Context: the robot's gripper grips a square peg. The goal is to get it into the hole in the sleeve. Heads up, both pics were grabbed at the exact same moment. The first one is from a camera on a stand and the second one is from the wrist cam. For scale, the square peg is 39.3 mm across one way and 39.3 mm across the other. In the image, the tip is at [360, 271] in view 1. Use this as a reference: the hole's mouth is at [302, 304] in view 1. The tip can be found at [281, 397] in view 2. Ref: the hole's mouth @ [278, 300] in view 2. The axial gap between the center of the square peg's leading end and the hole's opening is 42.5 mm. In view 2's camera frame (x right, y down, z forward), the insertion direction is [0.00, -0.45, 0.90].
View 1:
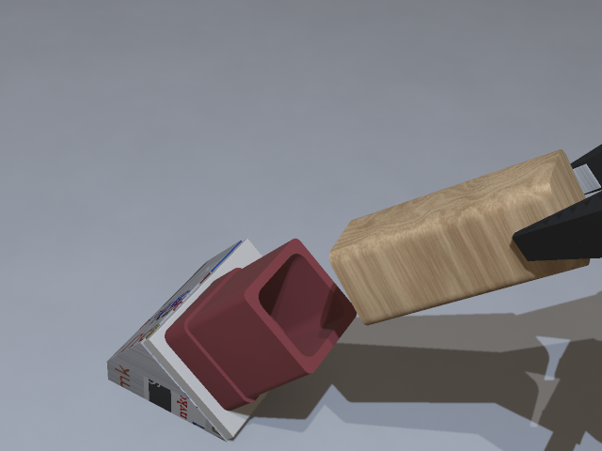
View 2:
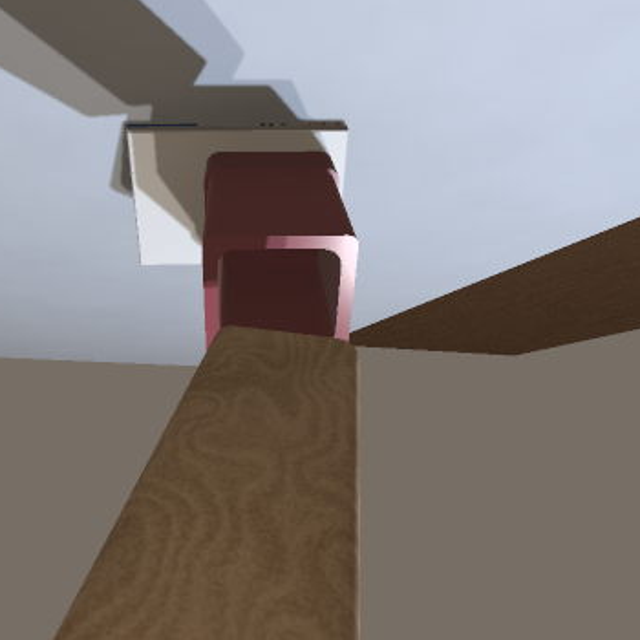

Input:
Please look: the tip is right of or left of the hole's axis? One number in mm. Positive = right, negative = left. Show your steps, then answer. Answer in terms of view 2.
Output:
Tip at [281, 397], hole at [278, 300]
Gap along the axis ≈ 42.5 mm
Pushed straight in, it lands at [273, 302]
Its miss has a component of 5.6 px left
Scale that way ≈ 2.92 px/mm
Offset = 5.6 / 2.92 = 1.9 mm
Final answer: -1.9

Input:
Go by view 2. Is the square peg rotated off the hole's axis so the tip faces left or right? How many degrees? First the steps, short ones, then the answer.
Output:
Tip at [281, 397]
50 mm back along its center line: [247, 548]
If it were straight, that would be at [300, 594]
The difference has a component of 47.1 px left
At about 5.23 px/mm, that's 47.1 / 5.23 = 9.0 mm
Its rear end leans asin(9.0 / 50) = 10° that way, so its tip points right
Final answer: 10° right

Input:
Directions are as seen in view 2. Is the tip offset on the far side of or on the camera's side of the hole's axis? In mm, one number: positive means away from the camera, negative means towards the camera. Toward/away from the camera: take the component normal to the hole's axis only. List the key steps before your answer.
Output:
View 2: tip at [281, 397], hole at [278, 300]
View 1: tip at [360, 271], hole at [302, 304]
Let g be the gap along the axis, d the offset away from view 2's camera, and s the offset to the right in view 2
s ≈ -1.9 mm
In view 2 it looks 26.2 mm out along the axis: 0.6 g + 0.8 d + 0.01 s = 26.2
In view 1 it looks 29.8 mm out along the axis: 0.68 g - 0.3 d - 0.67 s = 29.8
Solving: g = 42.4 mm, d = 1.0 mm
Final answer: 1.0

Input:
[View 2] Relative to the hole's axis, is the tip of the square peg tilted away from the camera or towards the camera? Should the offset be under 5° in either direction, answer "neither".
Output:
away
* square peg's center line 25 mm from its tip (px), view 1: [408, 257]
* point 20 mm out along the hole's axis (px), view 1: [328, 291]
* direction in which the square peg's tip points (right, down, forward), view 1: [-0.82, 0.28, 0.50]
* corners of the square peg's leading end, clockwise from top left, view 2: [213, 323], [360, 341], [349, 470], [211, 447]
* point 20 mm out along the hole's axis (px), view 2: [282, 339]
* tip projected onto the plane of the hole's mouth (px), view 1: [303, 300]

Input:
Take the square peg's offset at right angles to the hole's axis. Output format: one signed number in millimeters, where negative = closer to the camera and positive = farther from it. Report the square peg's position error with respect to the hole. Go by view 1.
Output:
1.4

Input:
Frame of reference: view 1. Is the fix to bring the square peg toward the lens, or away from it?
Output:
Toward the lens, 1.4 mm.
